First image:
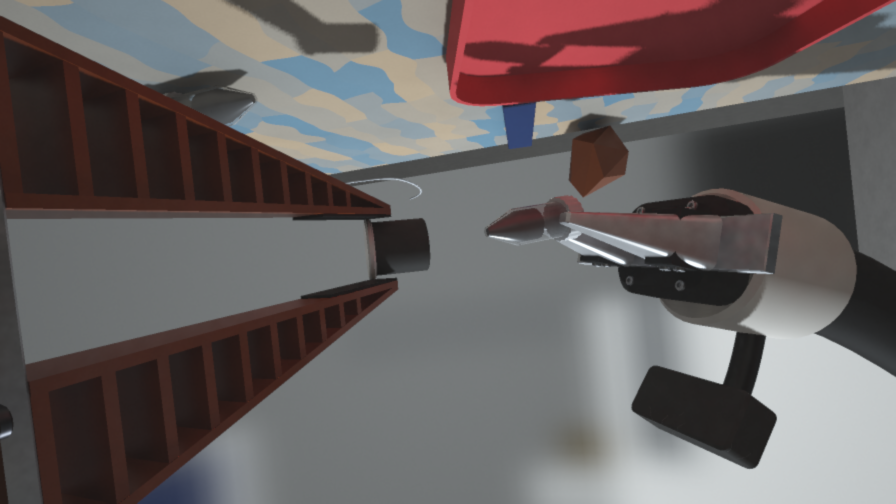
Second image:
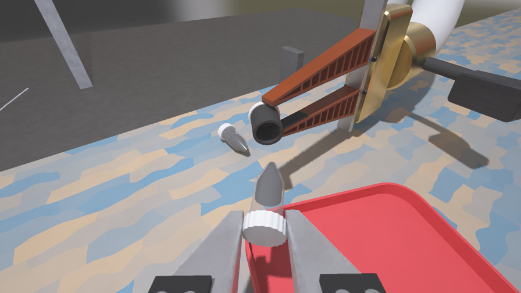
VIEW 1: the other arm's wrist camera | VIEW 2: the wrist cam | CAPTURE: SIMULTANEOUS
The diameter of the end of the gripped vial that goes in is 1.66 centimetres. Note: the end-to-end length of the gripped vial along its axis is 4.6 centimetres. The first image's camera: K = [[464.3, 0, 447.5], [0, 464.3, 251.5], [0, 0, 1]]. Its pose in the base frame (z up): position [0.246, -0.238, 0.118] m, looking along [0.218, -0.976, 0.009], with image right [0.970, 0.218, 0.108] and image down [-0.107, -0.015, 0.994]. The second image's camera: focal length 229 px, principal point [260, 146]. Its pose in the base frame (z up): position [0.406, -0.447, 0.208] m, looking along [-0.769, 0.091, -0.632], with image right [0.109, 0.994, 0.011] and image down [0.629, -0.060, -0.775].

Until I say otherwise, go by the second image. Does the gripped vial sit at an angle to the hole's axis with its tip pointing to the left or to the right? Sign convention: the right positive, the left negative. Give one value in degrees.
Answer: +13.6

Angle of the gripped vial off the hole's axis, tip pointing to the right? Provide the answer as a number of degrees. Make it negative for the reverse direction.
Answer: +13.6

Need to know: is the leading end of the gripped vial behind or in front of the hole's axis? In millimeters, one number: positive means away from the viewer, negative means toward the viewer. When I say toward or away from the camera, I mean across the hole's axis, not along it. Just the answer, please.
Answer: +2

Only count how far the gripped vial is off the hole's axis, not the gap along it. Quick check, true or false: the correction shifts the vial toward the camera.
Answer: True

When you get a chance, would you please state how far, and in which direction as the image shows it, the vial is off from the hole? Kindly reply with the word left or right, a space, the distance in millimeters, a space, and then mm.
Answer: left 2 mm

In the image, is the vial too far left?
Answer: Yes

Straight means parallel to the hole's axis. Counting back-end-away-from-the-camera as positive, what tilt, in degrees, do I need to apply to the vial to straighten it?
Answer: -1.9 degrees
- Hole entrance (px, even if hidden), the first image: [425, 244]
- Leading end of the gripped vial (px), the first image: [486, 232]
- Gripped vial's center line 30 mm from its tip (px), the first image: [542, 222]
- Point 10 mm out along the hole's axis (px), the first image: [448, 241]
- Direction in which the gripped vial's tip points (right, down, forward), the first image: [-0.89, 0.17, -0.43]
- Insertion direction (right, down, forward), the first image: [-0.97, 0.10, -0.22]
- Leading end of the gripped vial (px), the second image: [271, 163]
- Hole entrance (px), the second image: [268, 133]
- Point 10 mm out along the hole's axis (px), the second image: [270, 142]
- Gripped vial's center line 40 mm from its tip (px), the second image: [265, 224]
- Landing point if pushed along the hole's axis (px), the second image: [266, 136]
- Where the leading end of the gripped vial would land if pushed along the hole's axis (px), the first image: [423, 238]

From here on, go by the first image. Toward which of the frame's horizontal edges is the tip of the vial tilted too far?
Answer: Toward the bottom edge

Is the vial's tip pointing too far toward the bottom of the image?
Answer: Yes

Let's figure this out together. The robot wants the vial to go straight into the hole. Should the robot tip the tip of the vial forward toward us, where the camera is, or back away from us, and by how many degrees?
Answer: Back away from us, 13.1 degrees.

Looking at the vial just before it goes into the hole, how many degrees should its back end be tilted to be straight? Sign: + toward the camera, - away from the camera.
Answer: +13.1°
